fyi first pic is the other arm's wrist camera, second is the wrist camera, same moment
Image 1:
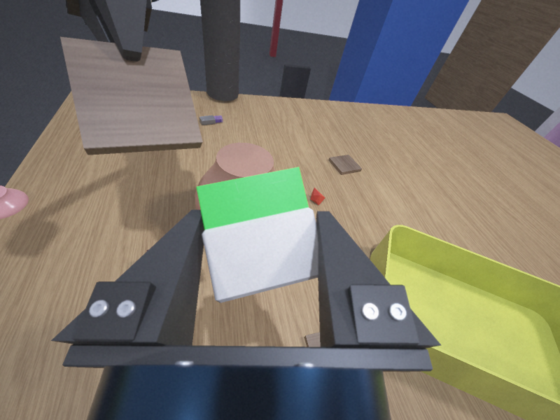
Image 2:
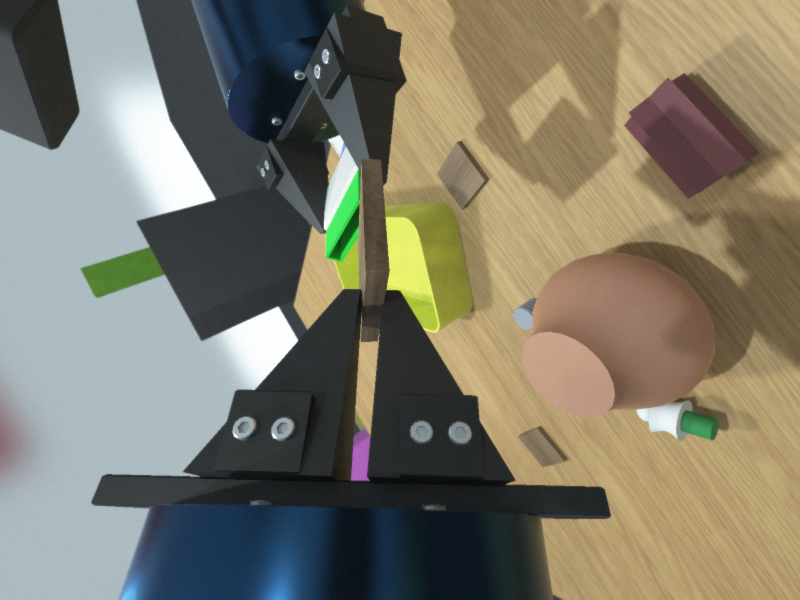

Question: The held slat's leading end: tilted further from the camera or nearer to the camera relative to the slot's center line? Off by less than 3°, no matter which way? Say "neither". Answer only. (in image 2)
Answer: neither

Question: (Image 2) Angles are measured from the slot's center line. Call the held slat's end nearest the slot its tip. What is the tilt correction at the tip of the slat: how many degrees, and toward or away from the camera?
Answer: 2° toward the camera

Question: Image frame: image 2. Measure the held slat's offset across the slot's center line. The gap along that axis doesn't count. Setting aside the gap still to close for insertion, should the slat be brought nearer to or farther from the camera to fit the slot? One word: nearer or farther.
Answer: farther

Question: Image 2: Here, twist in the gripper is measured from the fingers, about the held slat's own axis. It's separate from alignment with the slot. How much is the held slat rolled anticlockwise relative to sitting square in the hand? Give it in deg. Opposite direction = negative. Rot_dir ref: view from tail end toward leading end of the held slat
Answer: -7

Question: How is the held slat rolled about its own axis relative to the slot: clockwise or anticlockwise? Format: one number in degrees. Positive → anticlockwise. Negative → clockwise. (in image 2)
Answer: 21

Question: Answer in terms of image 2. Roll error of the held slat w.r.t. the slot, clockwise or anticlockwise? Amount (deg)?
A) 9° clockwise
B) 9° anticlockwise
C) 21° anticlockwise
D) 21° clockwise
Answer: C
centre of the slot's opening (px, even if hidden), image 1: x=249, y=179
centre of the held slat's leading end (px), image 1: x=149, y=148
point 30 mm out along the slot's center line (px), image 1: x=235, y=116
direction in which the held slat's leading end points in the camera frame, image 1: [0.26, 0.96, -0.07]
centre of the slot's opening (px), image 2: x=349, y=234
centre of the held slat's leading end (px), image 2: x=368, y=208
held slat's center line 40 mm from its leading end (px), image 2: x=372, y=300
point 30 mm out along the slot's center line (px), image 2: x=348, y=287
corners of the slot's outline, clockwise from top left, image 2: x=359, y=202, x=373, y=207, x=340, y=260, x=328, y=257
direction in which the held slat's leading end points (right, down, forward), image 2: [-0.08, -0.86, 0.51]
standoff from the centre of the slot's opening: 1.88 cm
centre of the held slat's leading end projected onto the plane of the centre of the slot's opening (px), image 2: x=367, y=172
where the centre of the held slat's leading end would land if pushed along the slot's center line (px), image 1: x=157, y=192

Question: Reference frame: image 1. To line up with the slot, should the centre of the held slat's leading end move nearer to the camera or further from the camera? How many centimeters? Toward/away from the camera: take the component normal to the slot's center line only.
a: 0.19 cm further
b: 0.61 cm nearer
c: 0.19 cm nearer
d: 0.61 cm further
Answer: a

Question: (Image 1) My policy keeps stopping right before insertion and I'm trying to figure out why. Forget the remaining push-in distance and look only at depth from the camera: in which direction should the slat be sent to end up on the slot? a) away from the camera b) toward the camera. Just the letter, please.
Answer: a
